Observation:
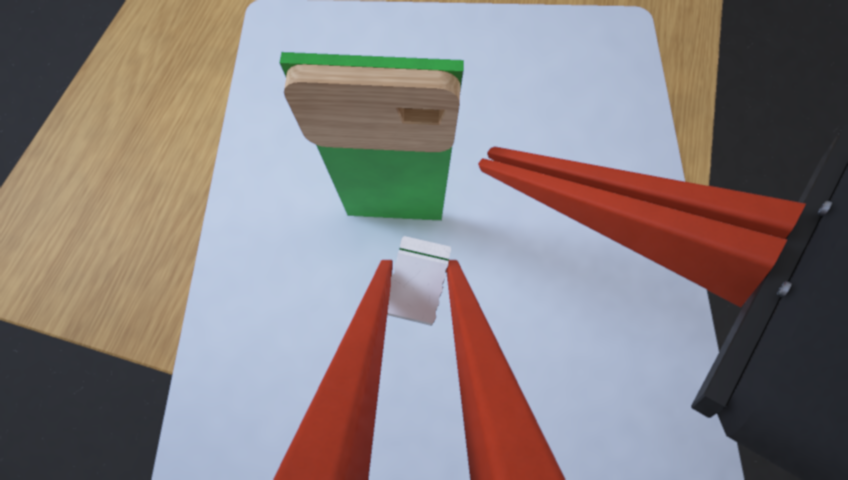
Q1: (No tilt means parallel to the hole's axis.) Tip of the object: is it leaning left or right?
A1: Right.
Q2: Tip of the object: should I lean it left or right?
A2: Left.
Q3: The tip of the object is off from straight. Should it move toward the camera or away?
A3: away
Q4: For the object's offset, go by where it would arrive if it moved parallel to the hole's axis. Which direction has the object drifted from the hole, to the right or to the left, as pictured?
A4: It has drifted to the right.
